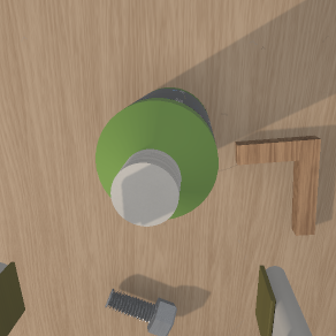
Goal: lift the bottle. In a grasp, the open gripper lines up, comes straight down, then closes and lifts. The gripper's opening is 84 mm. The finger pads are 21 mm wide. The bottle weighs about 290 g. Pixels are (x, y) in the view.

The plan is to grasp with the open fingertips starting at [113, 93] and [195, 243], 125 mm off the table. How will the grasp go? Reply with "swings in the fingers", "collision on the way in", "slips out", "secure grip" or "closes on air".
secure grip
